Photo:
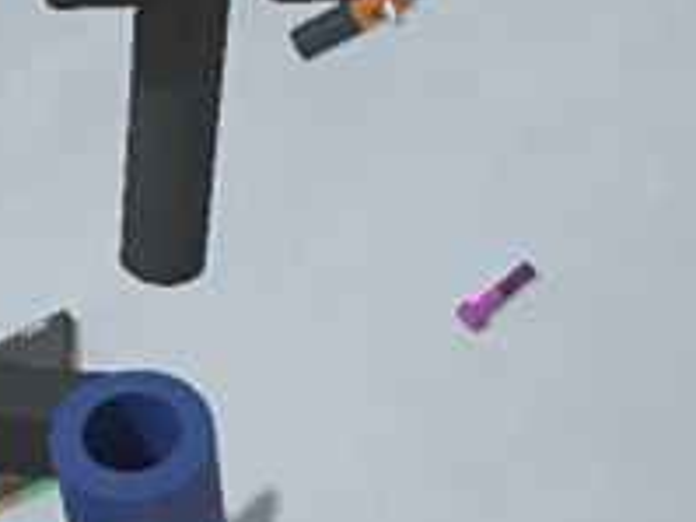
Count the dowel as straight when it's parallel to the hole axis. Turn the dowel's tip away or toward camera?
away
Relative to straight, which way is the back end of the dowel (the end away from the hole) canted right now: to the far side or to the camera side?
Far side
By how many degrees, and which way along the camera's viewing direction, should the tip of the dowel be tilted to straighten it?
7° away from the camera
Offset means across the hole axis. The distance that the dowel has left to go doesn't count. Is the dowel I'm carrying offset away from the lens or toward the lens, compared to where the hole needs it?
It's offset away from the lens.
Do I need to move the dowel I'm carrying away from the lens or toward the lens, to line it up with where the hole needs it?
I need to move it toward the lens.
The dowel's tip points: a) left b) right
a
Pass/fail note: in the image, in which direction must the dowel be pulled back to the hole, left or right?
Left
